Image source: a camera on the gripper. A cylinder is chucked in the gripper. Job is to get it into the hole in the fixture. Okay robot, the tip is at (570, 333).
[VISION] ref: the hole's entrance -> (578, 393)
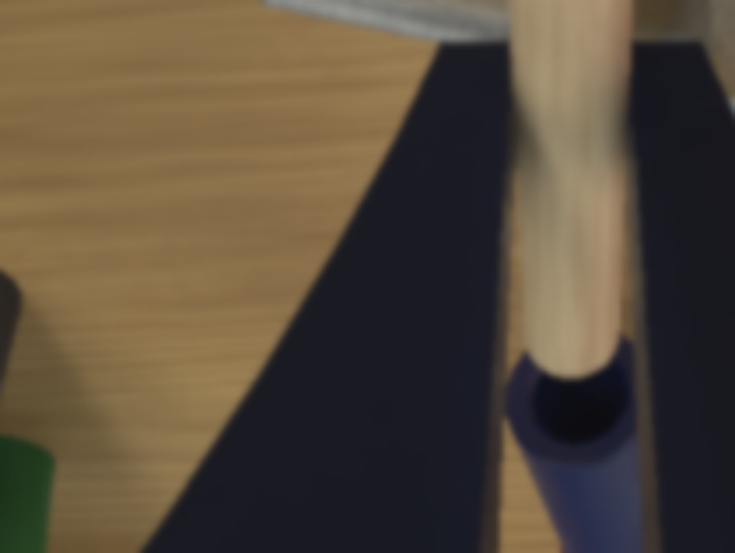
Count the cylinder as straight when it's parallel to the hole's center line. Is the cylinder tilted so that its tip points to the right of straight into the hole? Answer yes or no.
no
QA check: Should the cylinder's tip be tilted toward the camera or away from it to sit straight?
The tip should be tilted 4° toward the camera.
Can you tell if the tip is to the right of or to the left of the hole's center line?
Right
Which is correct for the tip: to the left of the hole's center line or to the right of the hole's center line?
Right
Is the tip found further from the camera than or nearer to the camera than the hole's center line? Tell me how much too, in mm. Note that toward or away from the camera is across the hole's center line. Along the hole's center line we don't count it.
0 mm
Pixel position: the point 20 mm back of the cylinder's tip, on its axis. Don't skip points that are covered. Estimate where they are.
(570, 216)
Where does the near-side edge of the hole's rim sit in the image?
(593, 436)
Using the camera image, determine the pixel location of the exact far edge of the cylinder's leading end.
(558, 297)
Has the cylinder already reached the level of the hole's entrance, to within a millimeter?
No
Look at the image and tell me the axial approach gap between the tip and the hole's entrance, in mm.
10
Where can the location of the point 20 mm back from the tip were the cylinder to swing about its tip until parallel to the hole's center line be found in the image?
(528, 214)
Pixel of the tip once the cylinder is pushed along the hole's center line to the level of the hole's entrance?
(589, 387)
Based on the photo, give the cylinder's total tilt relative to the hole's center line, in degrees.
9
